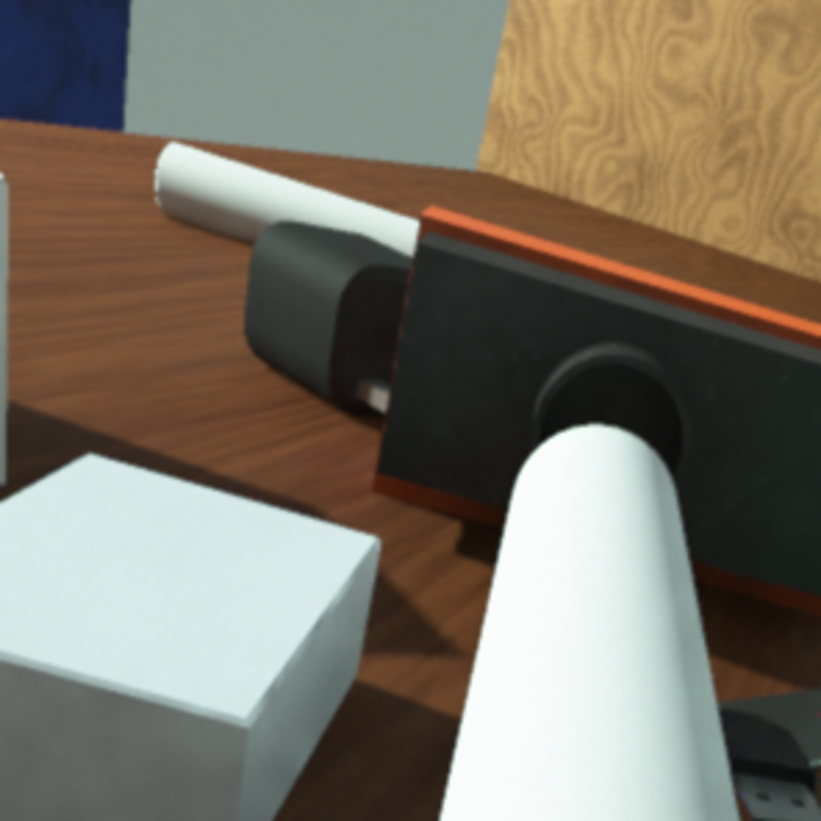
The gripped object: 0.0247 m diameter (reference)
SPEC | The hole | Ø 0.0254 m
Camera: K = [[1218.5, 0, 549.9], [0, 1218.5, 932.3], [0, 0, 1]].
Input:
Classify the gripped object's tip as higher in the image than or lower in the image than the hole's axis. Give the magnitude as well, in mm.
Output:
Lower, 1.3 mm
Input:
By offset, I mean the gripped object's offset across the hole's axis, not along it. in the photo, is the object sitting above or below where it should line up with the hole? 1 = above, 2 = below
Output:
2
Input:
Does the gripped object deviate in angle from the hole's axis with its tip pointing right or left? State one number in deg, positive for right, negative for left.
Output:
1
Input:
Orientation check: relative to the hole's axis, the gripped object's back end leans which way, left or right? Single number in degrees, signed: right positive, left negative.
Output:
-1
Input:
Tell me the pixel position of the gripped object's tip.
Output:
(594, 513)
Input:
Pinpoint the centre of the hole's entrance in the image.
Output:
(611, 441)
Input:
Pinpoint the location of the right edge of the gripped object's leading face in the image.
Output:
(676, 513)
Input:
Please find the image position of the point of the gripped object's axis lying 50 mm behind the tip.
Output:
(592, 631)
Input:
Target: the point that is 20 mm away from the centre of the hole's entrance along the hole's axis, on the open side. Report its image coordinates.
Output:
(613, 469)
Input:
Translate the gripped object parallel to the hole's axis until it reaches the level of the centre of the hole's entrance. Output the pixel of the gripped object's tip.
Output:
(593, 449)
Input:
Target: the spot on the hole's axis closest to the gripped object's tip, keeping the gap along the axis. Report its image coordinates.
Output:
(616, 504)
